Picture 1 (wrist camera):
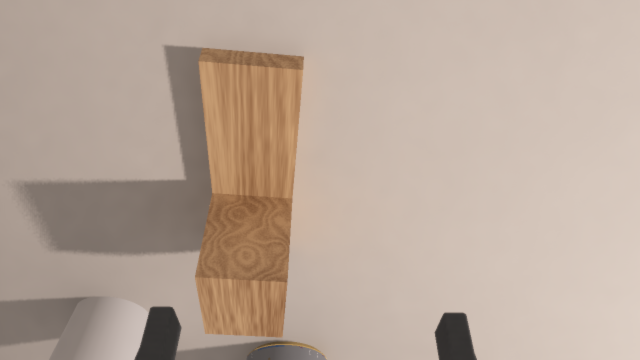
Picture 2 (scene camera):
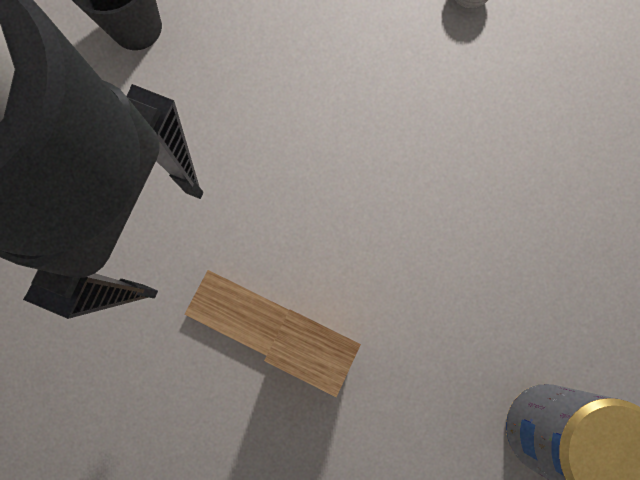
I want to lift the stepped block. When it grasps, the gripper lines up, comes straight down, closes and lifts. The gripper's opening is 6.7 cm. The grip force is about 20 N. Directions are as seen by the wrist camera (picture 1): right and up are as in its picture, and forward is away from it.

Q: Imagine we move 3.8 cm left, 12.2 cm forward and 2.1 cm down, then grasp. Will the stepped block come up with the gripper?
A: Yes

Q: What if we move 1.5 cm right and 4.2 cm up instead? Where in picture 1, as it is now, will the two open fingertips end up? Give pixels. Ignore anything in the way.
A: [238, 155] and [497, 161]

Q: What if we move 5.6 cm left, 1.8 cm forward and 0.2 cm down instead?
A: [5, 306] and [234, 311]
